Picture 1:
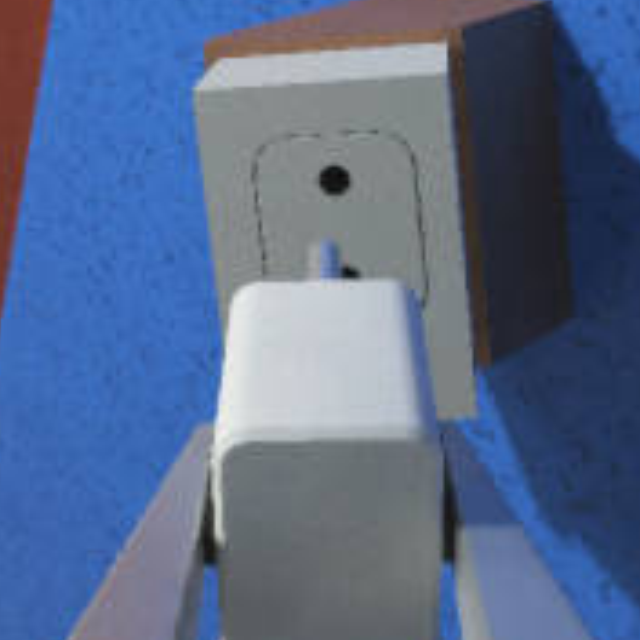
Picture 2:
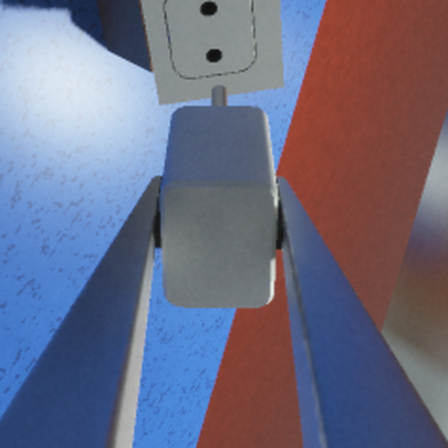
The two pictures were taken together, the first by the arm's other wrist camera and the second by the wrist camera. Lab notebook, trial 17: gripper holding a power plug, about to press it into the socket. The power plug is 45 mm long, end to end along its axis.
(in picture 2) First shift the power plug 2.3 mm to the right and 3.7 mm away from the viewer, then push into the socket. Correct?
No. That move goes the wrong way. Swing the power plug's rear end 6° to the right and 9° away from the viewer, pivoting on its tip. Roll it 6° anticlockwise, as seen from its rear end. Move the power plug 2.3 mm to the right and 3.7 mm toward the viewer. Then slide it straight in.
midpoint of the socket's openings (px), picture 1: (340, 231)
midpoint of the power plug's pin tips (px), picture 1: (325, 309)
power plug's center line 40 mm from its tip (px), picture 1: (328, 527)
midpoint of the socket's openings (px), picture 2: (211, 32)
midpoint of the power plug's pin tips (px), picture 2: (219, 120)
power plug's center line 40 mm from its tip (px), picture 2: (218, 231)
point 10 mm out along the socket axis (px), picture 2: (214, 50)
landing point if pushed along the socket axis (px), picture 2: (206, 42)
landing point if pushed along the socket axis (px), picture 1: (349, 210)
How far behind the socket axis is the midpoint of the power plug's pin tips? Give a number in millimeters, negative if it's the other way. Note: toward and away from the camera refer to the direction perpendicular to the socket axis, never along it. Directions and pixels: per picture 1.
-4.3
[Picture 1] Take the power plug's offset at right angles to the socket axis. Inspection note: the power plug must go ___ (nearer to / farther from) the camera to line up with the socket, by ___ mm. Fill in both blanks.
Farther from, 4.3 mm
